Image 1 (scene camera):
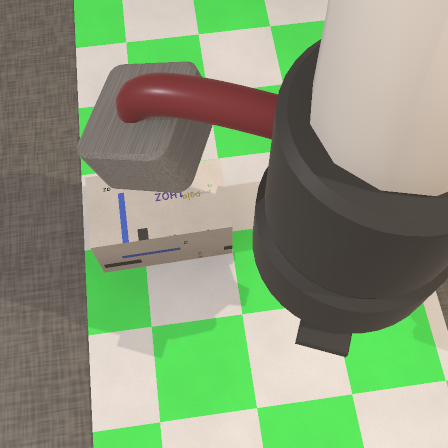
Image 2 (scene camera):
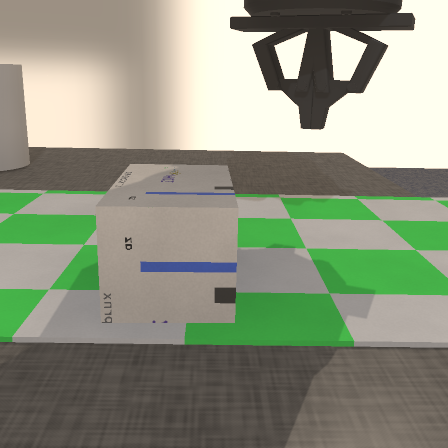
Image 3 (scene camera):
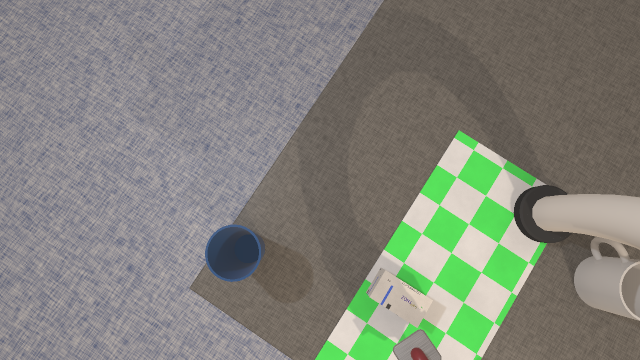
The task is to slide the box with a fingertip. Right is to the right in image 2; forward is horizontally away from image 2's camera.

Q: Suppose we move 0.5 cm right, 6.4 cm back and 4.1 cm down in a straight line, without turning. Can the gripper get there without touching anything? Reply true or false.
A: true
